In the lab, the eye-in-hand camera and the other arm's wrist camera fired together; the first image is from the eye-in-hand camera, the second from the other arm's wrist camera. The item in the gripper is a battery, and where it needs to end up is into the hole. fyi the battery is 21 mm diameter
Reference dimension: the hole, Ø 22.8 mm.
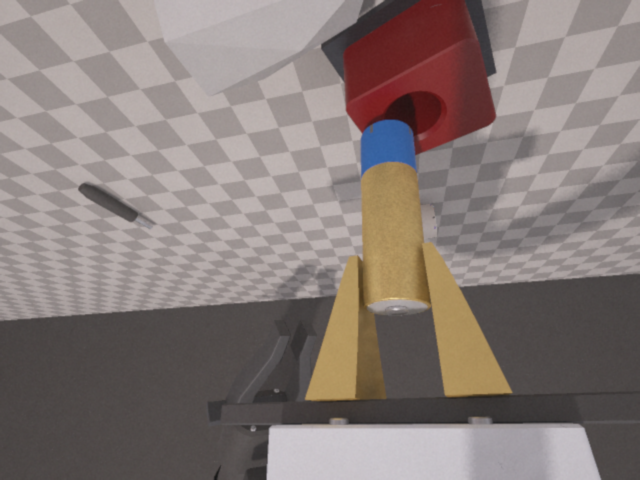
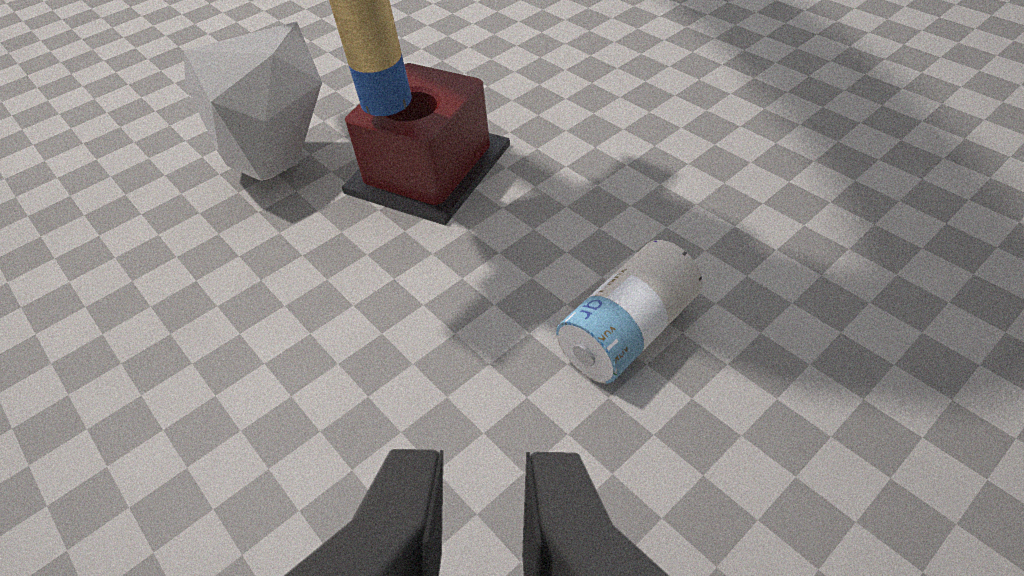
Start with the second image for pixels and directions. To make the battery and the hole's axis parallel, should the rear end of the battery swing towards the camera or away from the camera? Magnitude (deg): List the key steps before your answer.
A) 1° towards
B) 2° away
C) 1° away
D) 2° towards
If it were straight, the battery would be seen about 58° from end-on
It's seen about 56° from end-on
Its rear end leans 58 - 56 = 2° towards the camera, so its tip points away from the camera
Final answer: B

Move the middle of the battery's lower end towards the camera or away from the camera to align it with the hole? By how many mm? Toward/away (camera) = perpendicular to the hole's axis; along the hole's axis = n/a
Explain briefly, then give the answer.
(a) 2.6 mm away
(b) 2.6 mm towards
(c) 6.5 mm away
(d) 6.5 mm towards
The second image: tip at (386, 100), hole at (409, 103)
The first image: tip at (386, 139), hole at (412, 118)
Let g be the gap along the axis, d the offset away from the second image's camera, and s the offset to the right in the second image
s ≈ -9.3 mm
In the second image it looks 2.5 mm out along the axis: 0.85 g + 0.53 d + 0.01 s = 2.5
In the first image it looks 4.7 mm out along the axis: 0.69 g - 0.58 d + 0.43 s = 4.7
Solving: g = 7.1 mm, d = -6.5 mm
Final answer: c

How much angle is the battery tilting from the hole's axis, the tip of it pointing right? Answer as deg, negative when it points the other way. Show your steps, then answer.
Tip at (386, 100)
30 mm back along its center line: (368, 33)
If it were straight, that would be at (369, 31)
The difference has a component of 1.9 px left
At about 2.69 px/mm, that's 1.9 / 2.69 = 0.7 mm
Its rear end leans asin(0.7 / 30) = 1° that way, so its tip points right
Final answer: 1
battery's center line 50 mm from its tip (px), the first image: (393, 251)
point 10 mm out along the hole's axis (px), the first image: (416, 137)
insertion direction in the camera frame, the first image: [0.00, -0.90, 0.44]
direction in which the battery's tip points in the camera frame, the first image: [0.03, -0.91, 0.41]
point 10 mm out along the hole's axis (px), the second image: (405, 82)
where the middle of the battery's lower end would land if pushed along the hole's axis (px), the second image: (389, 115)
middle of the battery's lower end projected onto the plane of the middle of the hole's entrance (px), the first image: (384, 126)
